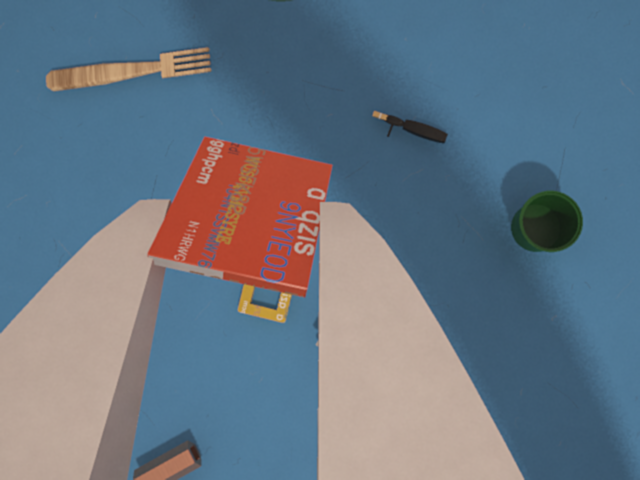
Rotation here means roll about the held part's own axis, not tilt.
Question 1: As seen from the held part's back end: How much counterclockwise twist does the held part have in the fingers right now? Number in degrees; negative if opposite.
-9

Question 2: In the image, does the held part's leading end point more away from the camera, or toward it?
away
